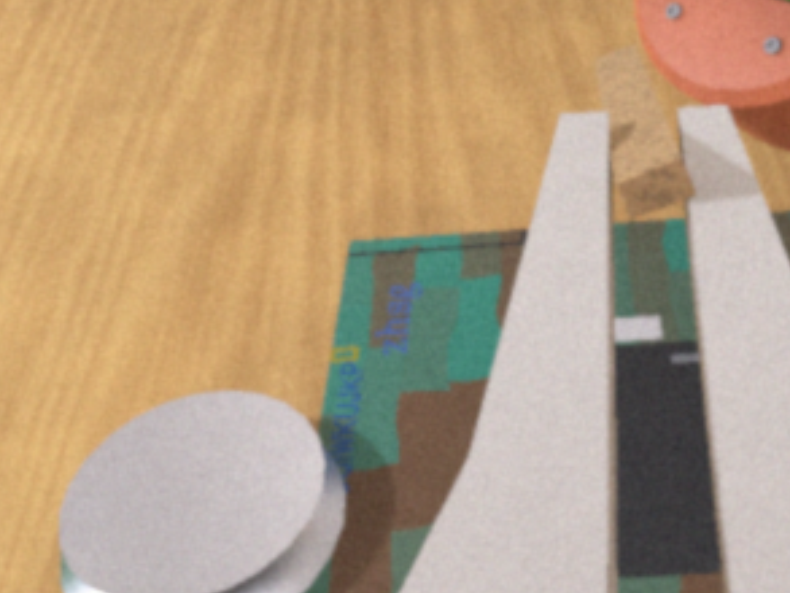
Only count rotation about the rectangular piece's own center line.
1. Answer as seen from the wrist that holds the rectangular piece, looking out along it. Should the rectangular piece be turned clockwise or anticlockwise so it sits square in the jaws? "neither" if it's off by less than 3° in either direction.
clockwise
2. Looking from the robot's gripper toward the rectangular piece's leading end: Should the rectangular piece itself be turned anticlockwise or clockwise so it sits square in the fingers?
clockwise
